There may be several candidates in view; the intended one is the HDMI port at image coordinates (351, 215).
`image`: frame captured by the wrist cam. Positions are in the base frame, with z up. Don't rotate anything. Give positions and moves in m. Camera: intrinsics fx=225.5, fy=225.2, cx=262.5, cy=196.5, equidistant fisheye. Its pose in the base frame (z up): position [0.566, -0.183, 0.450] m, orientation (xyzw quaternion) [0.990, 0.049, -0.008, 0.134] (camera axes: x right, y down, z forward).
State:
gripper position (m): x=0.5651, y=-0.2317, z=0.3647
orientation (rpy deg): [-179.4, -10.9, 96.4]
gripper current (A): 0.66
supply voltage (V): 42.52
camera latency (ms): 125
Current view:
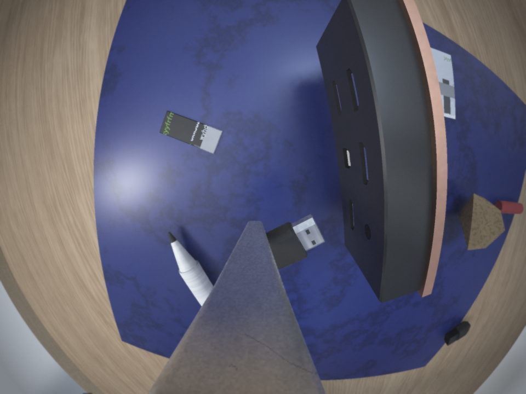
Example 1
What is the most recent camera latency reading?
125 ms
